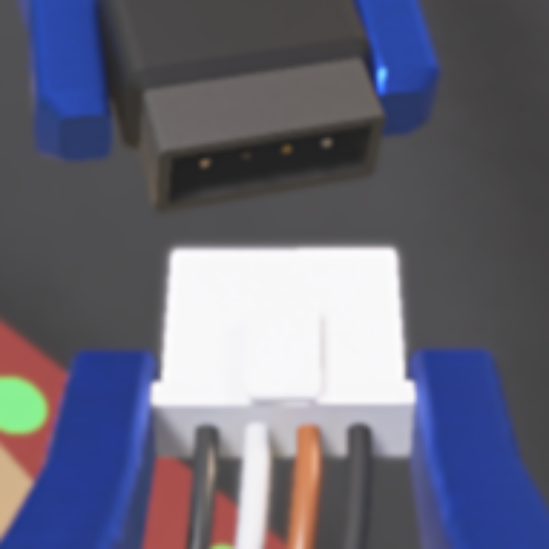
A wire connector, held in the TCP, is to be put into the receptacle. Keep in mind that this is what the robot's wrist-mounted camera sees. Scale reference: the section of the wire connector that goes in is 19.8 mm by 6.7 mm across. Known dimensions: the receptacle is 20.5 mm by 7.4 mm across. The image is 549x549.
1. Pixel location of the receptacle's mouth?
(270, 164)
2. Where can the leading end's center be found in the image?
(283, 273)
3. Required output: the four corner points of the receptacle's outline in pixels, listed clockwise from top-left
(171, 157), (373, 124), (363, 170), (167, 204)
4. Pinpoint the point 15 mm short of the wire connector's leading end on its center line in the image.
(283, 413)
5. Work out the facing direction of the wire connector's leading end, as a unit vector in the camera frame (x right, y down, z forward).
[-0.02, -0.59, 0.81]
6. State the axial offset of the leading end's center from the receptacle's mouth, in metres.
0.0144 m
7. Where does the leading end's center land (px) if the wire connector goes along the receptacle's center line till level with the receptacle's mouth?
(244, 150)
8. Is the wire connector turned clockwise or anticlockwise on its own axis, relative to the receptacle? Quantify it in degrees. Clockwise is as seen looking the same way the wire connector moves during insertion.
anticlockwise, 4°
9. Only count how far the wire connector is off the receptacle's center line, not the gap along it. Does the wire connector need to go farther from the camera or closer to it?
Farther from the camera, by 3.5 mm.
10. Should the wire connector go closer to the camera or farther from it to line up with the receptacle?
Farther
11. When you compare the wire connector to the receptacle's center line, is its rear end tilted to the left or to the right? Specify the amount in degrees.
left, 14°
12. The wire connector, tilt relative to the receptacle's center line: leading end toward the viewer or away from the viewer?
away
